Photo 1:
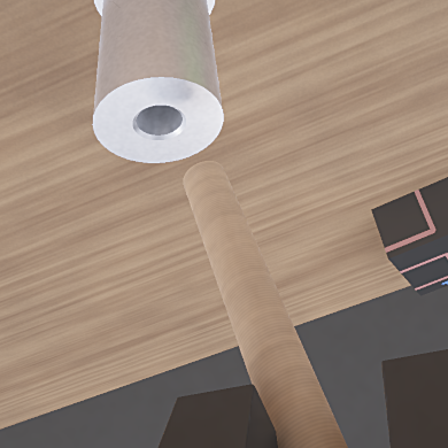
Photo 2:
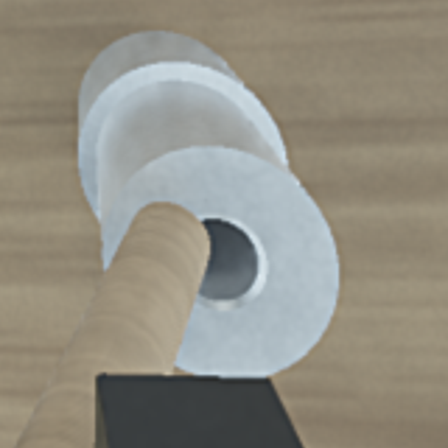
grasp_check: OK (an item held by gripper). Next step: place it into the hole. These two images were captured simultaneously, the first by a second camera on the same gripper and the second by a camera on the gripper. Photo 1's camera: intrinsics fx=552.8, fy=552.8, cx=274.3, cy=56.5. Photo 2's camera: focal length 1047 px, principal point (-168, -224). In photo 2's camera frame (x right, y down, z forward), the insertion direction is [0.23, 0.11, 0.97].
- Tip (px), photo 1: (204, 177)
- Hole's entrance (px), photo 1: (159, 123)
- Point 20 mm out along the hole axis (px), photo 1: (163, 244)
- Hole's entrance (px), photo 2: (217, 261)
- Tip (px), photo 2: (169, 240)
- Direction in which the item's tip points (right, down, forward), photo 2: [0.45, -0.01, 0.89]
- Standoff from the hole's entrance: 9.0 mm
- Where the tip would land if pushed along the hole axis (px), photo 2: (160, 206)
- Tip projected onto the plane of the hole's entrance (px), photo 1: (199, 129)

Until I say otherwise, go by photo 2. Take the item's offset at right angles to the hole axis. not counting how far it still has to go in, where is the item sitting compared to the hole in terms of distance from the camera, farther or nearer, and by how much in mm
nearer, 5.4 mm

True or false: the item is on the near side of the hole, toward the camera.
True

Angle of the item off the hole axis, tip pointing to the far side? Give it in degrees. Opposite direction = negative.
-2

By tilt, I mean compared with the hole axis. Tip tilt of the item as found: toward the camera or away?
As found, the tip is tilted 2° toward the camera.

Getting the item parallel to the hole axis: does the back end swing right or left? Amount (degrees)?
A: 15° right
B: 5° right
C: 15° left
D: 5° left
A

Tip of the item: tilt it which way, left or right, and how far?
15° to the left
